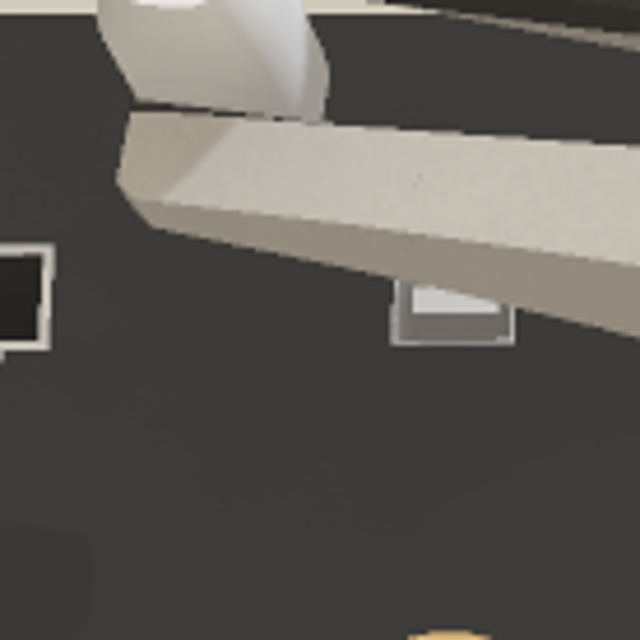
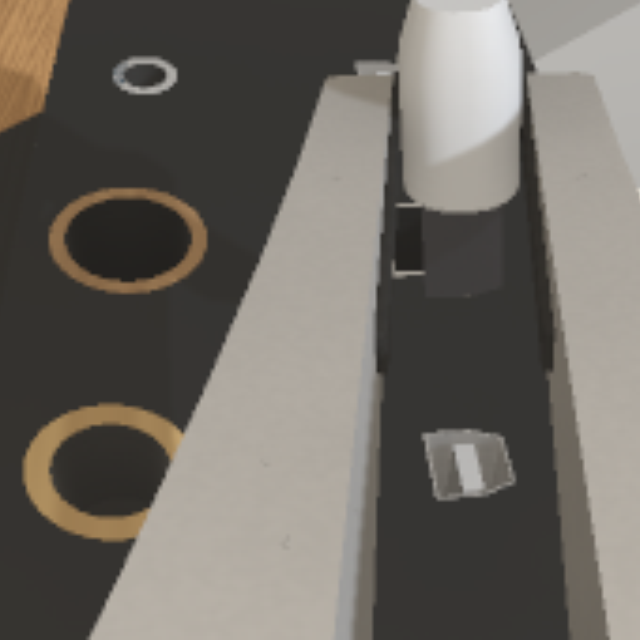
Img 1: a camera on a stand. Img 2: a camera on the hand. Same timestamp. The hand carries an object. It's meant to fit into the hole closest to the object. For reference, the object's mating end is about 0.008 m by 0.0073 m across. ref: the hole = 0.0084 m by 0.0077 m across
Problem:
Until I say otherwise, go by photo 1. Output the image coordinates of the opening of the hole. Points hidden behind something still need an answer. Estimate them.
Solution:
(454, 294)

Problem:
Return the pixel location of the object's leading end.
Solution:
(280, 169)

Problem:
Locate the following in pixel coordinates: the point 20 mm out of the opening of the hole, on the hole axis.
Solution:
(416, 156)

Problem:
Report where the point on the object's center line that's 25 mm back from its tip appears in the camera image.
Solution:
(194, 3)

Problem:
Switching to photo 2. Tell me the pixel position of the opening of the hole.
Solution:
(469, 462)

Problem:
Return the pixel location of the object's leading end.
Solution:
(463, 271)

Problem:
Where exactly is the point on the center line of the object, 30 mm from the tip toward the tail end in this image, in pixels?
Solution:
(458, 9)

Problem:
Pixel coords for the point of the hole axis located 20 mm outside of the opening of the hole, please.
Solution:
(489, 336)

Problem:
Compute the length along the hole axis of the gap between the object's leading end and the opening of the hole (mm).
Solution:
20 mm

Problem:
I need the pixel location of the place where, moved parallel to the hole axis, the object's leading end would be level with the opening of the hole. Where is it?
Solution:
(446, 397)

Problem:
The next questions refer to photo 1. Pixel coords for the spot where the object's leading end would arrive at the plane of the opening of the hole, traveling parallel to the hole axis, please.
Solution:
(326, 305)

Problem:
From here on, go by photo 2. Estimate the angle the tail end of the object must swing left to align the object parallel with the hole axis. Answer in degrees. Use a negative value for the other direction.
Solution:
-6

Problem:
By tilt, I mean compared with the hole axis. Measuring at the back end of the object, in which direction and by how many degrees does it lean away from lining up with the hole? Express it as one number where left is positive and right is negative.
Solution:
+6°

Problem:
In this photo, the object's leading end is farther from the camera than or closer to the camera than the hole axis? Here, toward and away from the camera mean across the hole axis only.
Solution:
Farther

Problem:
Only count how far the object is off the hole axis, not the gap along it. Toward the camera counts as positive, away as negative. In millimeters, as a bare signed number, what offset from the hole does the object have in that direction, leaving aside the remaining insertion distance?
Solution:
-9

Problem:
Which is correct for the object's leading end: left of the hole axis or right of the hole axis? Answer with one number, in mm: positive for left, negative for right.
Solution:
3

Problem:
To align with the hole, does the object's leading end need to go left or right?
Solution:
Right

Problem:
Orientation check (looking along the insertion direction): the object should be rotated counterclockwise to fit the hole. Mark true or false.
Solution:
True

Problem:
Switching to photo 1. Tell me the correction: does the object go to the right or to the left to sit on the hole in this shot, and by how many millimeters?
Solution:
To the right, 9 millimeters
